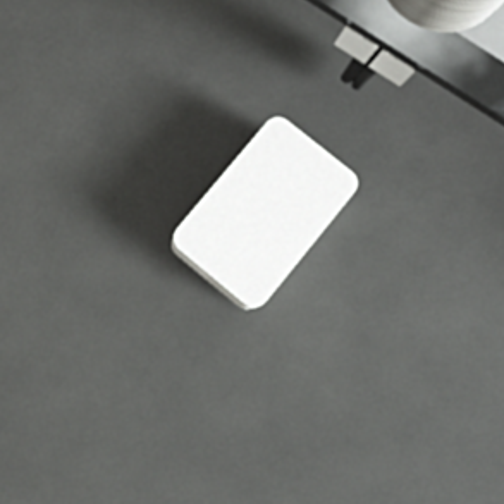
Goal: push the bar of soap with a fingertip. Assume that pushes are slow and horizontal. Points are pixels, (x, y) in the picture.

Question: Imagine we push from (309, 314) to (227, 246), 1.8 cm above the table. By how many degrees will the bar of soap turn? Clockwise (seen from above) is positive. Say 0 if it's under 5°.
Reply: 33
